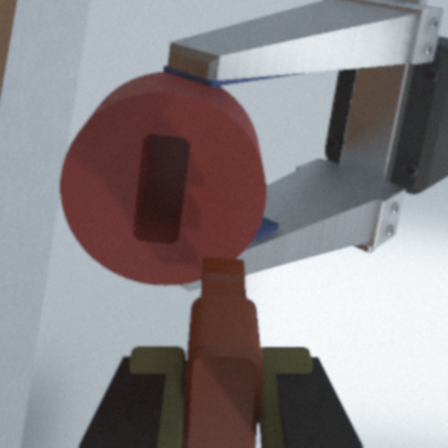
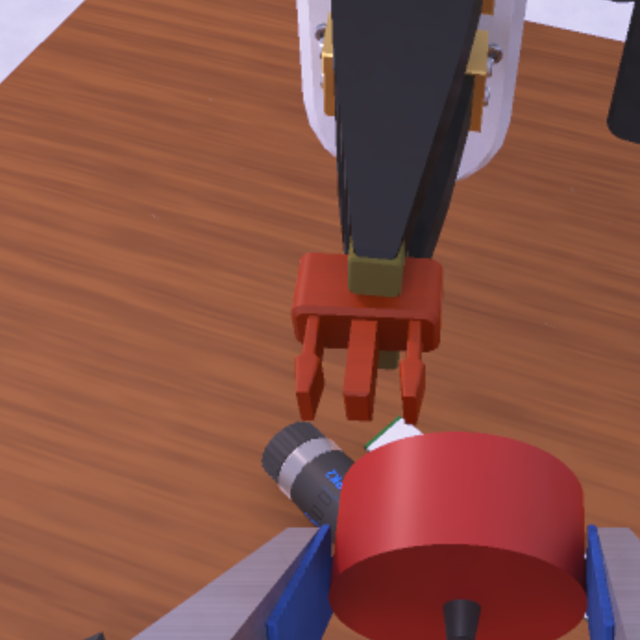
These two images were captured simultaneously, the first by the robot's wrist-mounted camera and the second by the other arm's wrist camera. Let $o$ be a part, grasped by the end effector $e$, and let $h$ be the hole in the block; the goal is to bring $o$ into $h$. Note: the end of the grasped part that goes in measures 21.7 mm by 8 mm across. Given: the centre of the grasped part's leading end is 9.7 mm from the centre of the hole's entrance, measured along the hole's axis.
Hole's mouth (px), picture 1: (161, 190)
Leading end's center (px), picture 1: (220, 304)
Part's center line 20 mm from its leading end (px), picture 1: (220, 375)
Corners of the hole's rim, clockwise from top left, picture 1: (143, 132), (191, 138), (177, 245), (131, 239)
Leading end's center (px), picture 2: (357, 408)
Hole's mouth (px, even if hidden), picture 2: (466, 503)
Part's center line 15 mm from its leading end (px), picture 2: (365, 340)
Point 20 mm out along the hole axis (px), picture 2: (469, 411)
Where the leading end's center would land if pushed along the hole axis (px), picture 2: (352, 456)
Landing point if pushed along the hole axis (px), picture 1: (220, 277)
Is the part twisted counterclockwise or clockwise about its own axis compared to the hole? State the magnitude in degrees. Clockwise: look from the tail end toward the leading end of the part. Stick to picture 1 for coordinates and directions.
4° counterclockwise
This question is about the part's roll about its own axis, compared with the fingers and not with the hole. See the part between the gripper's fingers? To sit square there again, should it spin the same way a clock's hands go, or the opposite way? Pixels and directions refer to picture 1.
It should spin the opposite way to a clock's hands, by 3°.
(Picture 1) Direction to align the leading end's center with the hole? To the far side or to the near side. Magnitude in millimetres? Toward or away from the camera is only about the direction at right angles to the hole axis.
18.1 mm to the near side
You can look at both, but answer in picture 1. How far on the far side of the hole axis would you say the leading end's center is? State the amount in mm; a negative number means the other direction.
18.1
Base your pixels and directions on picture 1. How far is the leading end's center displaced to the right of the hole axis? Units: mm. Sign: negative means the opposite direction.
14.0
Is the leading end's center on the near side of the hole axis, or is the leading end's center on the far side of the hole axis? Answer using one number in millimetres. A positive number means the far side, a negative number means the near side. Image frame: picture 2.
-11.9
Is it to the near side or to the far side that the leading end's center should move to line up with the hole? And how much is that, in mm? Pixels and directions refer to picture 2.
11.9 mm to the far side
